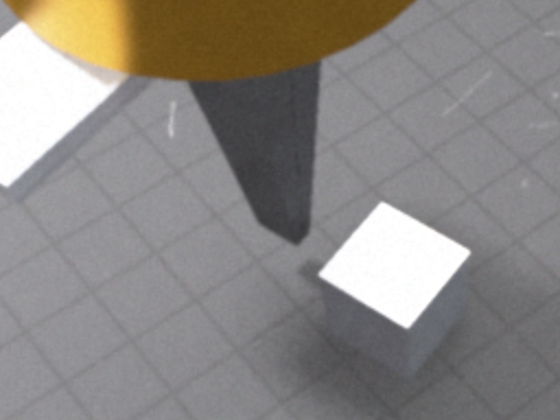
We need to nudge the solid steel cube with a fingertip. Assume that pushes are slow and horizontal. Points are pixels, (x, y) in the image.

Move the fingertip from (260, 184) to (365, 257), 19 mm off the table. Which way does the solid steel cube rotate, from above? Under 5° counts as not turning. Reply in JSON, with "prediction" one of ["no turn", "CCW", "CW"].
{"prediction": "no turn"}
